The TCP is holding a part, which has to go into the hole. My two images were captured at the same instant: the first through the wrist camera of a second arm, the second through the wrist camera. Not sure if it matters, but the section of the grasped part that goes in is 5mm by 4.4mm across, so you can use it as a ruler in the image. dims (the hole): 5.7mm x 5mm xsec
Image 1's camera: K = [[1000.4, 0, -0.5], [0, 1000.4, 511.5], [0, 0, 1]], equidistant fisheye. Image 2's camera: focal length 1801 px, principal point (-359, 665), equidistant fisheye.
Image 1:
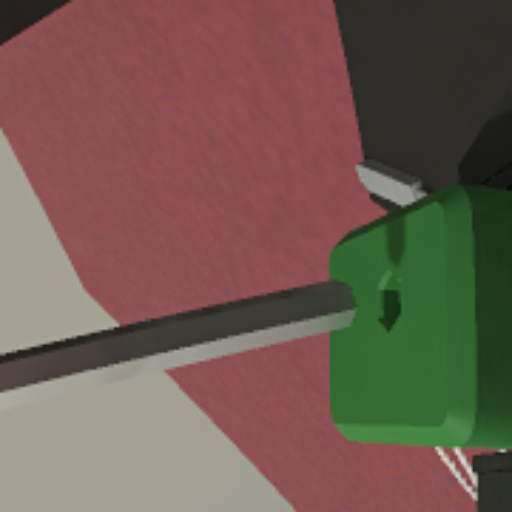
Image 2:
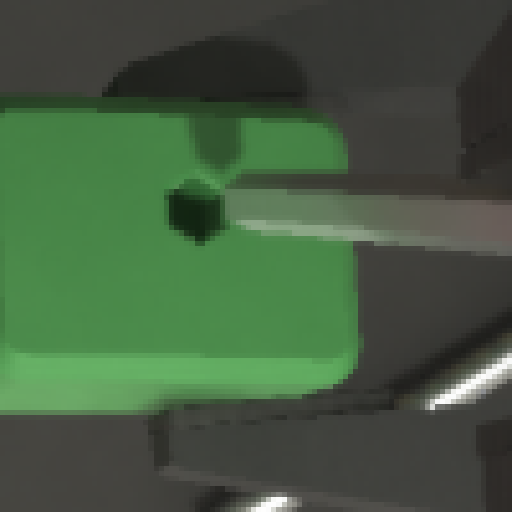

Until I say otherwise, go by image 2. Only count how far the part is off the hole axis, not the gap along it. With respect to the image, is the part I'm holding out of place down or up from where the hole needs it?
down
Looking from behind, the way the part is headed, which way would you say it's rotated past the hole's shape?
Counterclockwise.
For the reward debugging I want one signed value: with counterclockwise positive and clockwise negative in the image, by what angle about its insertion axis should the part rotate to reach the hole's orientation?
-9°
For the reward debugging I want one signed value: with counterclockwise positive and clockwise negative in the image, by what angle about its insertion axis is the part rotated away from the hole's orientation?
9°
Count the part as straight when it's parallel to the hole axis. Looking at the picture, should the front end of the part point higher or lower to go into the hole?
lower
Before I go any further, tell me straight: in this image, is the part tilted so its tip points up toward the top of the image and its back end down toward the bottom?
Yes
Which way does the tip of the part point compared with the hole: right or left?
Left
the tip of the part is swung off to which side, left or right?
left
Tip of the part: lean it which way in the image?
Right
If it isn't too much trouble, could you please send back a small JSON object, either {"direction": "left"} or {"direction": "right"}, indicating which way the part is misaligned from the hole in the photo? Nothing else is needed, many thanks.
{"direction": "right"}
